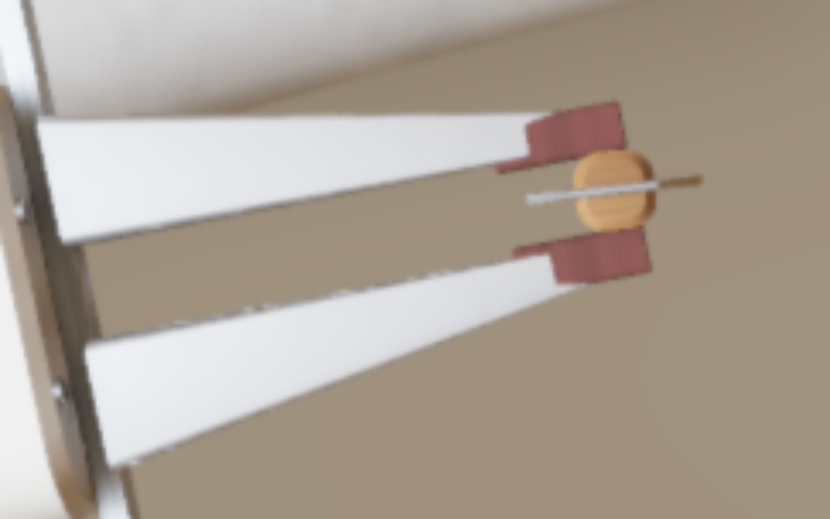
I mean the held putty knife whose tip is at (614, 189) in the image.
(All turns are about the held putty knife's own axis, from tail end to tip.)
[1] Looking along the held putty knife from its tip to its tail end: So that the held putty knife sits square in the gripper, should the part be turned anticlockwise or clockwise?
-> Anticlockwise
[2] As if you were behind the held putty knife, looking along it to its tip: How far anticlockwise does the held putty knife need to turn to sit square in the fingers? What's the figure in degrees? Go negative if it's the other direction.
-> -5
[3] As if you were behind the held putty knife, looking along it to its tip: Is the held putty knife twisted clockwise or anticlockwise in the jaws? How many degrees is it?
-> Anticlockwise, 5°
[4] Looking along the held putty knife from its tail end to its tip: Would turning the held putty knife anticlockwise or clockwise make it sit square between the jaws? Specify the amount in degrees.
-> Clockwise, 5°
